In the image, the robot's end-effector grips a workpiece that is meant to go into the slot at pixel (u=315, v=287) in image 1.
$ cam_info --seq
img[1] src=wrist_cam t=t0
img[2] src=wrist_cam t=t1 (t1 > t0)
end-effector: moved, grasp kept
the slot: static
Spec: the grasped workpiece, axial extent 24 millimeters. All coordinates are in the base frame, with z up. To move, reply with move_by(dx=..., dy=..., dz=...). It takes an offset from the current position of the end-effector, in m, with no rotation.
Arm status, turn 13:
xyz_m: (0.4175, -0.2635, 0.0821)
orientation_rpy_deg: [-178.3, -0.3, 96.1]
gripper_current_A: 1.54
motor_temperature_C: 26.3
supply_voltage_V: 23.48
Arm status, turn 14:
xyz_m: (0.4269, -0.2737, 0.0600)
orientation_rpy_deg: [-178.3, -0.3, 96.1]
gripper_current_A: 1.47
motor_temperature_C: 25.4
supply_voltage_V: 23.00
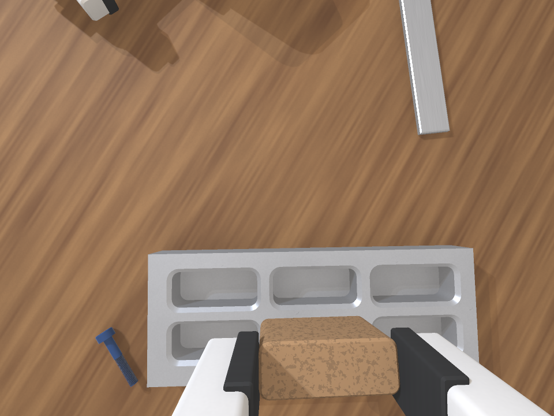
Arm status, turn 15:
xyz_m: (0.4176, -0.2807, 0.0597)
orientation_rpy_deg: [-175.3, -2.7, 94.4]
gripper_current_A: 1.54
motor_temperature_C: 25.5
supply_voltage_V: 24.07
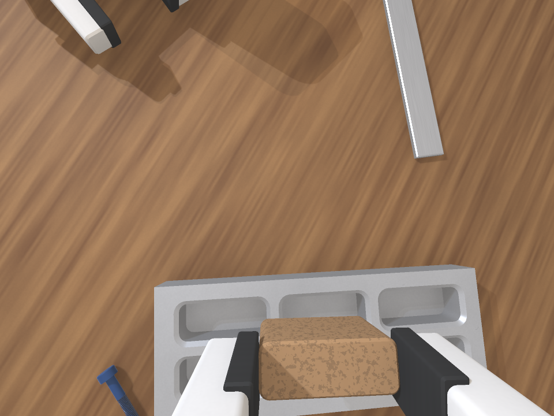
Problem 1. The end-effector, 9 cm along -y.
move_by(dx=0.0000, dy=-0.0900, dz=0.0000)
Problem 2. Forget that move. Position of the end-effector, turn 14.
(0.4269, -0.2737, 0.0600)
